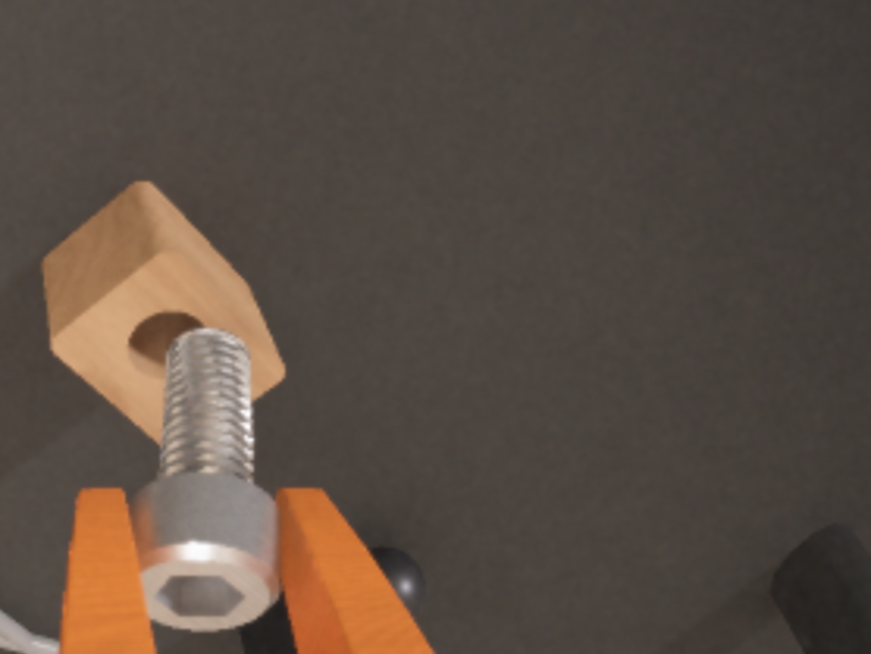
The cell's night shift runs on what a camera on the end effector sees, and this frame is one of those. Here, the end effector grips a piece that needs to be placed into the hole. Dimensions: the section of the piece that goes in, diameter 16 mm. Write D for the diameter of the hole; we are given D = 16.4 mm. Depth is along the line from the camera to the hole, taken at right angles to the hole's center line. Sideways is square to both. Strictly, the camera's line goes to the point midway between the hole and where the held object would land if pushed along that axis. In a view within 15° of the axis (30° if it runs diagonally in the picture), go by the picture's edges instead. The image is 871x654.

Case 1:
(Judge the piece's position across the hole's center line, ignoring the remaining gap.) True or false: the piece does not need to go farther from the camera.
False

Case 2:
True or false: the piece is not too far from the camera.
True

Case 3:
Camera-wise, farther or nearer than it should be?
Nearer

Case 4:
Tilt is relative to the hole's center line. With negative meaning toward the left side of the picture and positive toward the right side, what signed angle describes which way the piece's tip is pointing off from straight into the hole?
+14°

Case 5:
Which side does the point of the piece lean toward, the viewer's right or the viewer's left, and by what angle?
The viewer's right, 14°

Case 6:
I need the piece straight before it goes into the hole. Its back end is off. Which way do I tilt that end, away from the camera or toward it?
Toward the camera.

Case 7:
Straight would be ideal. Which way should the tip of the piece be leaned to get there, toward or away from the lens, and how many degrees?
Away from the lens, 7°

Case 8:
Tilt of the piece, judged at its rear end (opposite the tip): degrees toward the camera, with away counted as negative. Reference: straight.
-7°

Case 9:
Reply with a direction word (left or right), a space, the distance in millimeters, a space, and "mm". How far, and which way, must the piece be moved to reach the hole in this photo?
left 6.8 mm

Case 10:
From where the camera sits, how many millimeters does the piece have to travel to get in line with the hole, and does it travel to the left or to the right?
6.8 mm, to the left
